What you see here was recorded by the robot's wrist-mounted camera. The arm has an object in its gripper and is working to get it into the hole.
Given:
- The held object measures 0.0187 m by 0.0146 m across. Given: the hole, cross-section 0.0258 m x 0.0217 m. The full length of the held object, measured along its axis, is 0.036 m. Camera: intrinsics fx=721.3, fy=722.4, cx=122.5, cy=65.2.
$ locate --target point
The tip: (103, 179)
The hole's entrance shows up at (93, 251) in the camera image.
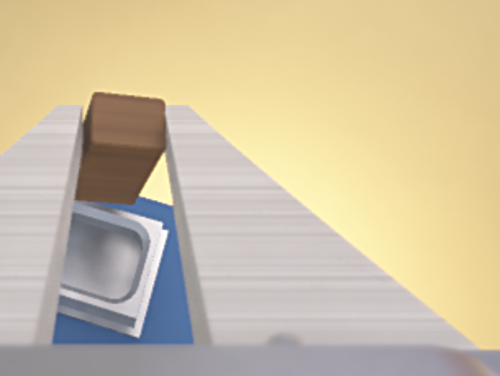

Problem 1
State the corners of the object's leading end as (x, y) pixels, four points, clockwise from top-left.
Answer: (73, 154), (133, 160), (133, 204), (71, 199)
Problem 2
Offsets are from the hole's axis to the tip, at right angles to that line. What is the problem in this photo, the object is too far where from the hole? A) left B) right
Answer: B
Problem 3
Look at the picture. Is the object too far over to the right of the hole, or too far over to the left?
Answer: right
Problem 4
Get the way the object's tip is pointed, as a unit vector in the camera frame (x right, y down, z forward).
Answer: [-0.20, 0.54, 0.82]
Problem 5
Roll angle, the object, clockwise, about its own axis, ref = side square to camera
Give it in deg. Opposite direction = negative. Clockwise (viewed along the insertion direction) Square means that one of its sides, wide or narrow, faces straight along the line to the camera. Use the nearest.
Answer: -21.2
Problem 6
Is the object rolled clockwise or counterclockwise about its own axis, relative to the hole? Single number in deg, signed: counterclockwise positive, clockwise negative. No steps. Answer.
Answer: 16.8
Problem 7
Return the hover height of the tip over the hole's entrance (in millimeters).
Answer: 11.9 mm
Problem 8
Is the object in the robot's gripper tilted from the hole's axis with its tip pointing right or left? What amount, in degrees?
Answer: Left, 8.2°
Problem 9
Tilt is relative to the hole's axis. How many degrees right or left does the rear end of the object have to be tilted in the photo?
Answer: 8.2° left.
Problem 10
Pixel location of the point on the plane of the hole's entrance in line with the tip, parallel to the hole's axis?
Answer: (101, 199)
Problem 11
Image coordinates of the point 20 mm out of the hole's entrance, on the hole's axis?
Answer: (96, 219)
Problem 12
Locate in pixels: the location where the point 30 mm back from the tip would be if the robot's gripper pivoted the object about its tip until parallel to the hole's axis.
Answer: (108, 120)
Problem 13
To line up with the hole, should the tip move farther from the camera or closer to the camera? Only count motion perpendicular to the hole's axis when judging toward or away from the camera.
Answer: Closer
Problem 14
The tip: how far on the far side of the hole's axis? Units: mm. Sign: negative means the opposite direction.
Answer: 16.6
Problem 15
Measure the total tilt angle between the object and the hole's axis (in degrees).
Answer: 9.4°
